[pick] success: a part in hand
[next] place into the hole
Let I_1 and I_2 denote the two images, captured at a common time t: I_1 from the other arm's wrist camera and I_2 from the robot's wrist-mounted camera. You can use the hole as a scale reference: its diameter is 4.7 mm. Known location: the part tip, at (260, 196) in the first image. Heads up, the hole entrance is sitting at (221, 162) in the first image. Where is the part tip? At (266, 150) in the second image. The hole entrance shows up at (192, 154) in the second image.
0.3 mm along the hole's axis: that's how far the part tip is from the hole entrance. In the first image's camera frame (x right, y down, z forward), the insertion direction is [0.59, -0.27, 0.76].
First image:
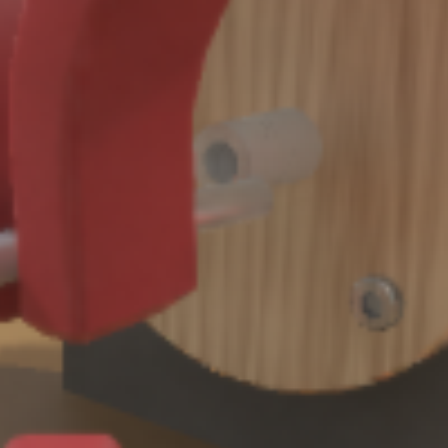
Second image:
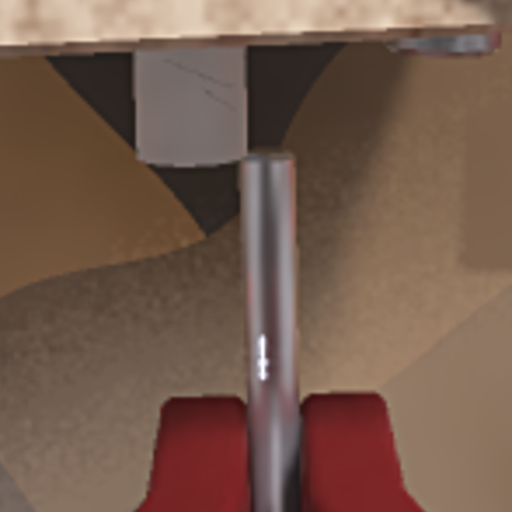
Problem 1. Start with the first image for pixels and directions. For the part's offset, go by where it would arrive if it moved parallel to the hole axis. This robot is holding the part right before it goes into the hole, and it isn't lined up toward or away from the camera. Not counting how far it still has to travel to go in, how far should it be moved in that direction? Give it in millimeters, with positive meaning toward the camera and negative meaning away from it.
-4 mm

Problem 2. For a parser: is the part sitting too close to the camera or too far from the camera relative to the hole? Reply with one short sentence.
It is too close to the camera.

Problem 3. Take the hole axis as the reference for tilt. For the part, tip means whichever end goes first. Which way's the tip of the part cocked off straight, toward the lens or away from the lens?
Away

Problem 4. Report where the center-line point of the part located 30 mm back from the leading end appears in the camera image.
(61, 243)

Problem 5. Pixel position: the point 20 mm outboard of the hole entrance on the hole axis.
(90, 196)

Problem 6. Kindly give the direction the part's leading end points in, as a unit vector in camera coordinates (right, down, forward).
[0.57, -0.24, 0.78]

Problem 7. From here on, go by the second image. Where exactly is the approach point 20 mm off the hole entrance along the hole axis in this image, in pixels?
(199, 401)

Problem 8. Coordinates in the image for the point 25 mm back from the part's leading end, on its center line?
(274, 451)

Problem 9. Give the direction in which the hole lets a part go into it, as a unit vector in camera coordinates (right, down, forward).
[-0.01, -0.93, -0.37]

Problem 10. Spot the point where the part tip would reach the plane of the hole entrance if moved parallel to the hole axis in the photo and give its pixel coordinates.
(266, 146)

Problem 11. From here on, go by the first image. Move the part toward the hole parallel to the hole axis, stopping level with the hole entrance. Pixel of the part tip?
(262, 195)
